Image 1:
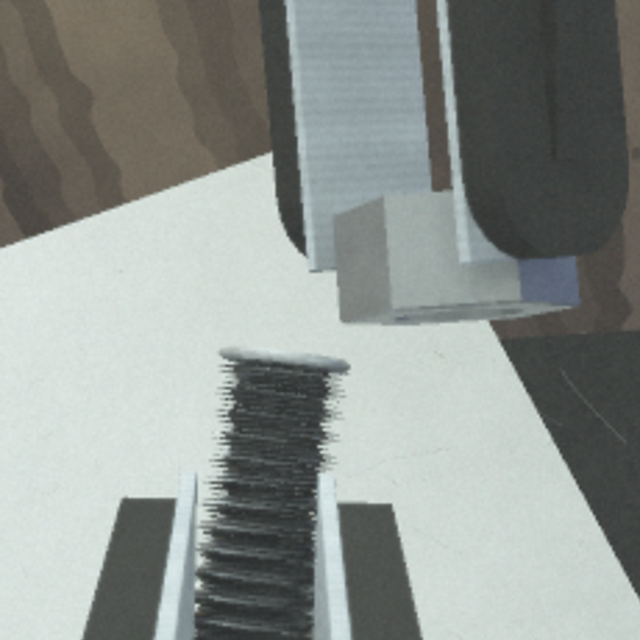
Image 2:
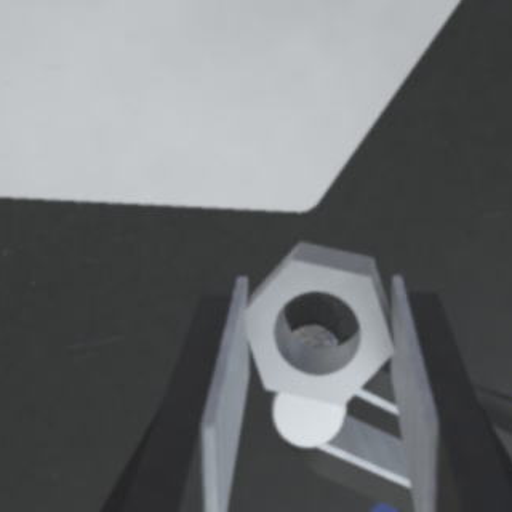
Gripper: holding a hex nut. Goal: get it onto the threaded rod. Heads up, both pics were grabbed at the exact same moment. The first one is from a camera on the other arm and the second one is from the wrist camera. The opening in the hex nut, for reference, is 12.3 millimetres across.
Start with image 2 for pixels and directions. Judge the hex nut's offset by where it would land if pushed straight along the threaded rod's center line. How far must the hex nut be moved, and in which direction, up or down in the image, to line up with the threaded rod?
17.1 mm down
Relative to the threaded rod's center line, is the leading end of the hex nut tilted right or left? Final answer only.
right
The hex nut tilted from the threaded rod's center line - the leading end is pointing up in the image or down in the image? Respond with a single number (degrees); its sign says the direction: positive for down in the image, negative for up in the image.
-8
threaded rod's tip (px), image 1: (285, 354)
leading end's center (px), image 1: (458, 315)
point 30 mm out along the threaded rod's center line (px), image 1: (323, 22)
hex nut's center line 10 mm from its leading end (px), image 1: (450, 208)
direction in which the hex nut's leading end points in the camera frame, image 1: [0.06, 0.98, -0.16]
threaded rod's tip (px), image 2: (308, 411)
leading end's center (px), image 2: (323, 309)
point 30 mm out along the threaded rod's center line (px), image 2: (305, 488)
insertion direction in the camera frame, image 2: [-0.03, 0.03, 1.00]
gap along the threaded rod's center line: 5.8 mm
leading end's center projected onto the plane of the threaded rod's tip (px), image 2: (323, 302)
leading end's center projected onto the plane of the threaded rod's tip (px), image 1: (452, 378)
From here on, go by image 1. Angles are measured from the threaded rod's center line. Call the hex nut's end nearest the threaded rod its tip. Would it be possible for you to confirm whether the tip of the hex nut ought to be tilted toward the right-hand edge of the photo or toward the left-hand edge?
It ought to be tilted toward the left-hand edge.
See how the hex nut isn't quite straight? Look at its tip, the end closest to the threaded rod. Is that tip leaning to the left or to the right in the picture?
Right
